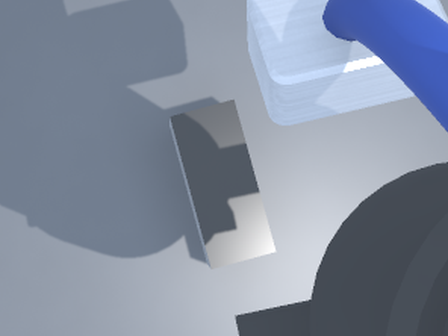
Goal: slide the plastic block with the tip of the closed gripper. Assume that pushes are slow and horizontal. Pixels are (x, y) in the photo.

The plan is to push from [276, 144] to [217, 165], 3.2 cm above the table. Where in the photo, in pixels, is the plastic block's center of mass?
[220, 184]

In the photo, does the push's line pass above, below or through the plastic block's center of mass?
Above it

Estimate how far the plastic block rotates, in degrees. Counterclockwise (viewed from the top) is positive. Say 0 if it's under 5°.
21
